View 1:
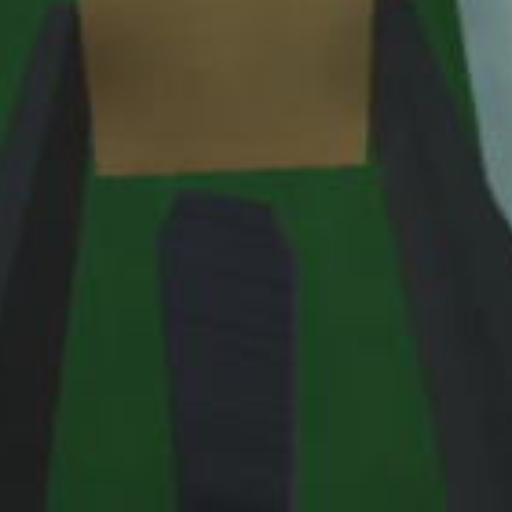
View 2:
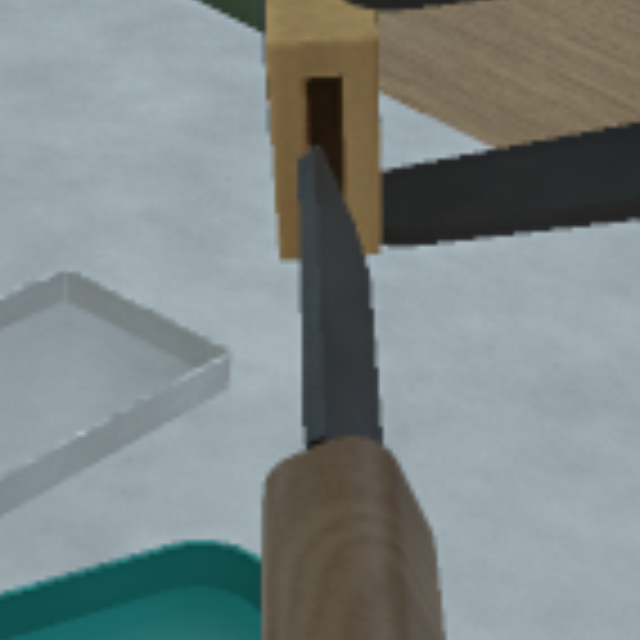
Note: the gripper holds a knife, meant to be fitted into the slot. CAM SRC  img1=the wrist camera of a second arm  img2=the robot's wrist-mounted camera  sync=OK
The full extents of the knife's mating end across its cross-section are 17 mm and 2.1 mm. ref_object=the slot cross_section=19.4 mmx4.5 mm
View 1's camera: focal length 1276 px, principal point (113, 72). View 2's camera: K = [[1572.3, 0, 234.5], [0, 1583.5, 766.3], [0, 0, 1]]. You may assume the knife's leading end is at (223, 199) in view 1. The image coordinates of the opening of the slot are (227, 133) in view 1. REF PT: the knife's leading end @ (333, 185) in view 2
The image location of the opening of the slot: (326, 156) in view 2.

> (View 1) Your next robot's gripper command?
Twist the knife 21.0° clockwise, as seen from its tail end. Then push it straight in.
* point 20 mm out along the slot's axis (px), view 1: (232, 264)
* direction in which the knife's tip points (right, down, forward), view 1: [-0.08, -0.81, -0.58]
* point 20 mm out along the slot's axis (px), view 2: (329, 239)
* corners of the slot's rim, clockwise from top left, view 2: (304, 80), (341, 78), (346, 226), (311, 229)
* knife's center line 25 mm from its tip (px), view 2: (339, 297)
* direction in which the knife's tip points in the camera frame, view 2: [0.02, -0.74, 0.67]
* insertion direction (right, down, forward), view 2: [0.02, -0.74, 0.67]
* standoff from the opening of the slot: 9.0 mm
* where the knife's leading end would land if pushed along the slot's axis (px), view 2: (331, 149)
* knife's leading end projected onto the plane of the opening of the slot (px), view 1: (220, 137)
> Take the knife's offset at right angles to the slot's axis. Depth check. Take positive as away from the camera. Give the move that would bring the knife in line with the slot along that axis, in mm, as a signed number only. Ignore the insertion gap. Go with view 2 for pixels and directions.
+0.8
